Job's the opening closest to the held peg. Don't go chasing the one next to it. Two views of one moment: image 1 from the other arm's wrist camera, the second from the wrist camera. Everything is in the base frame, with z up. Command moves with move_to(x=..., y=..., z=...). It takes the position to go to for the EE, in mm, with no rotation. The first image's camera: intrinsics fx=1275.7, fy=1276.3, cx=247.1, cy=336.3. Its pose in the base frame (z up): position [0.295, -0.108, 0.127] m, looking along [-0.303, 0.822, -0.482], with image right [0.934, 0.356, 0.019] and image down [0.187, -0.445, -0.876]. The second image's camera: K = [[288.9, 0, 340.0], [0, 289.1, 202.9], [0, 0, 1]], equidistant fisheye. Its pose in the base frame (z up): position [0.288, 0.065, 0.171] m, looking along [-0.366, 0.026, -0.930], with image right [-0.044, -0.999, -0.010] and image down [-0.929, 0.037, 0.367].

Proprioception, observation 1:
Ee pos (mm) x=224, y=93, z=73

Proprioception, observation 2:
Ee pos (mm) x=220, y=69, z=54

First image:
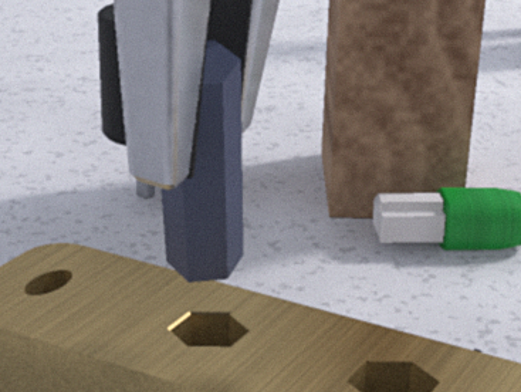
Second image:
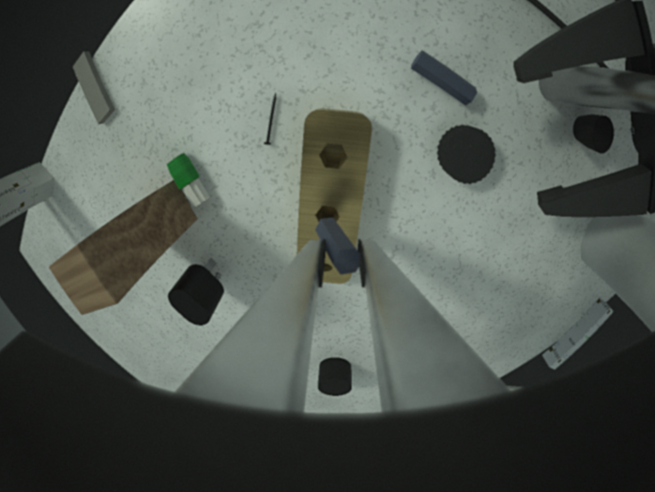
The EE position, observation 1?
x=224, y=93, z=73

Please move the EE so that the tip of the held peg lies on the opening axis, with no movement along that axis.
move_to(x=221, y=70, z=54)
